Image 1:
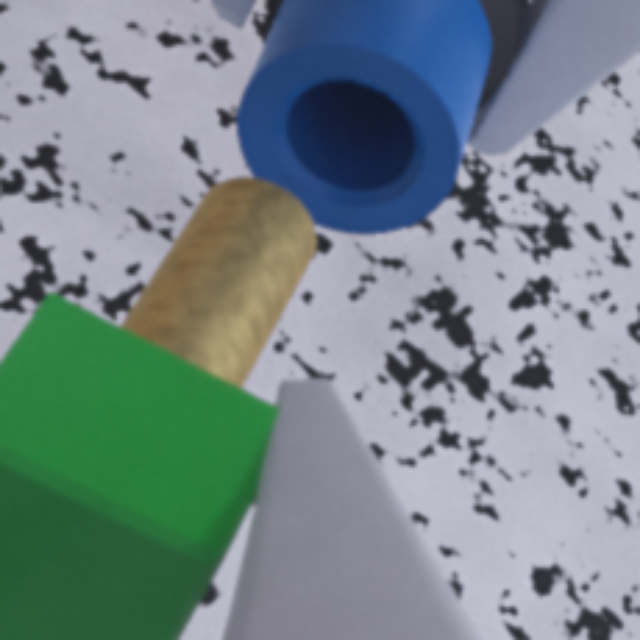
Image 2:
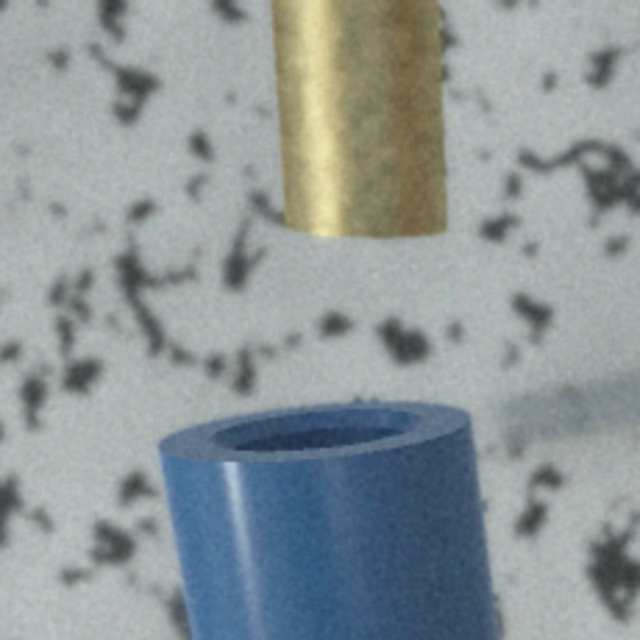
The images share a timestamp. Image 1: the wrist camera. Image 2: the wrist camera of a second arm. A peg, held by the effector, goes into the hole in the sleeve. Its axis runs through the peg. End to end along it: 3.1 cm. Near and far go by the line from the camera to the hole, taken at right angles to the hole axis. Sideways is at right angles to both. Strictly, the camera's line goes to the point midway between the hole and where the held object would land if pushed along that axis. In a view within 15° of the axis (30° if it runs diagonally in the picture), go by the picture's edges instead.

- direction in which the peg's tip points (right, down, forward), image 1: [0.13, -0.60, 0.79]
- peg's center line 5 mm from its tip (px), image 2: (361, 110)
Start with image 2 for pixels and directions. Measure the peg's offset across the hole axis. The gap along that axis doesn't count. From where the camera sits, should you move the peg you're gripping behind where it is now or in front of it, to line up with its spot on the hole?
In front
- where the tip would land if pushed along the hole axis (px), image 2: (394, 416)
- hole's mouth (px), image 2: (317, 429)
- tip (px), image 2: (367, 227)
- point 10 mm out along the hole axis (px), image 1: (313, 240)
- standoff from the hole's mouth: 8.4 mm
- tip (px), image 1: (257, 230)
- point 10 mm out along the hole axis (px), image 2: (282, 199)
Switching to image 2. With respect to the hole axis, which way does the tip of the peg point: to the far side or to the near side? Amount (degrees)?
far side, 2°
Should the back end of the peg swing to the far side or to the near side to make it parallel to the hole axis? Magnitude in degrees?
far side, 2°
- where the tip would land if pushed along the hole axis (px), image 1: (289, 148)
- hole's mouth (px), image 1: (348, 142)
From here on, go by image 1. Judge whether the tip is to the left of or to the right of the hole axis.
left
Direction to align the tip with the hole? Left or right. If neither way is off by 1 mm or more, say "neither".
right
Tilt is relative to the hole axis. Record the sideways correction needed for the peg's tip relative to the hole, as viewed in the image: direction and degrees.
Left, 5°
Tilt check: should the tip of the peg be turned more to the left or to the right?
left
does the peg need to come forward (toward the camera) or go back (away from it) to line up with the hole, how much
forward, 2.0 mm
